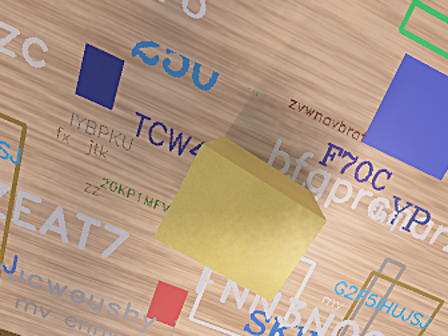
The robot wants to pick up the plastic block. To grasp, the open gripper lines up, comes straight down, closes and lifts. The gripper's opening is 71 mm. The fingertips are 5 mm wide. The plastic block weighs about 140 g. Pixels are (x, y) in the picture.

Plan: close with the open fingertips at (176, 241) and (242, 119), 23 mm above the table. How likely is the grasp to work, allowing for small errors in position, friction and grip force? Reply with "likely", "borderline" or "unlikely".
likely
